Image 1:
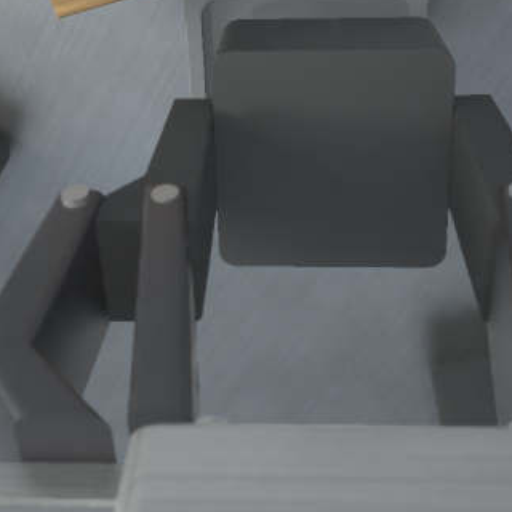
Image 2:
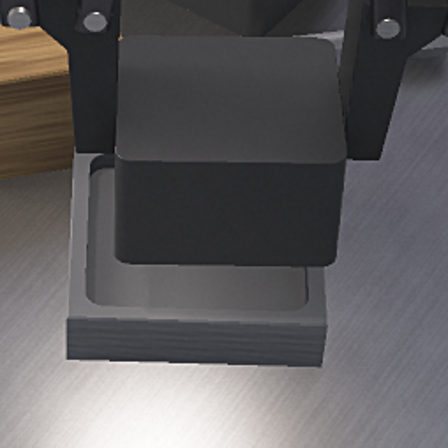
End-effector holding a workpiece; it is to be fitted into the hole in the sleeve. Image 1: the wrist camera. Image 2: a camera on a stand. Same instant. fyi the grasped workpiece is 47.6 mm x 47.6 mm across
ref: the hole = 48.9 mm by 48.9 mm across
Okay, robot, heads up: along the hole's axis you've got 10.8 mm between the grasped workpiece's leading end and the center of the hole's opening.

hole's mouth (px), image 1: x=305, y=92
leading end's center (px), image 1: x=328, y=118
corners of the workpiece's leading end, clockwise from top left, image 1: x=222, y=19, x=436, y=16, x=428, y=211, x=229, y=210
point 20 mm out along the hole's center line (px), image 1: x=306, y=131
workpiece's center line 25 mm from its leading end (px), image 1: x=331, y=159
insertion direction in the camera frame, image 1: [0.05, -0.44, 0.90]
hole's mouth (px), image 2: x=196, y=229
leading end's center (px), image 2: x=222, y=199
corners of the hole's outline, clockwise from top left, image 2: x=90, y=152, x=301, y=158, x=309, y=312, x=84, y=305
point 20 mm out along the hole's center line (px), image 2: x=201, y=164
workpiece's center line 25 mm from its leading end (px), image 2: x=228, y=104
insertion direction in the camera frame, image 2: [0.01, 0.64, 0.77]
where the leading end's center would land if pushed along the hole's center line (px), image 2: x=219, y=234
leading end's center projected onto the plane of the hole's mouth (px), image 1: x=326, y=97

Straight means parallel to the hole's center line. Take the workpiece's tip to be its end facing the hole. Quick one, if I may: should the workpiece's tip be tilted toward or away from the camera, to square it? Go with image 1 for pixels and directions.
Toward

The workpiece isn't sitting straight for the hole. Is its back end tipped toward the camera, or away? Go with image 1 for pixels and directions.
Toward

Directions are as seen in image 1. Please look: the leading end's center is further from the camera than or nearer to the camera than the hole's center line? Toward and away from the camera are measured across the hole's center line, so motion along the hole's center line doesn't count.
further

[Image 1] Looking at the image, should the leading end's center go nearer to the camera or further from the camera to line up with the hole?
nearer

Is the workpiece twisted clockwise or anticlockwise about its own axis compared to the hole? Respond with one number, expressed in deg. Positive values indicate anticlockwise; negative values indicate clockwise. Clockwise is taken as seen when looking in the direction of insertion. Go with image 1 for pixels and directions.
0

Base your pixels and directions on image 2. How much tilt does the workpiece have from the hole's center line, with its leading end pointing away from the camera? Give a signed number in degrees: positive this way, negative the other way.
-7

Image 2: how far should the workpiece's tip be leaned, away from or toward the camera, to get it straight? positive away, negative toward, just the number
+7°

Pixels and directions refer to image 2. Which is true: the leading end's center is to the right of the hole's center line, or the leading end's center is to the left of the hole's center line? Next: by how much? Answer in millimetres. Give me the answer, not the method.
right, 5 mm

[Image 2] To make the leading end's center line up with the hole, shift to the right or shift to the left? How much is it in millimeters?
left, 5 mm
